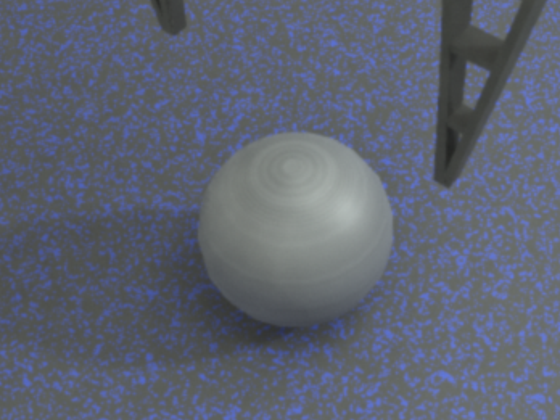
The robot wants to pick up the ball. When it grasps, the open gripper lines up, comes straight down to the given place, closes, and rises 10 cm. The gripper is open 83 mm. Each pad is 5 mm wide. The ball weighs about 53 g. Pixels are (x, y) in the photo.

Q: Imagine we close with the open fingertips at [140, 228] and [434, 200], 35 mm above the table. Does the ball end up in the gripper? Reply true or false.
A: true
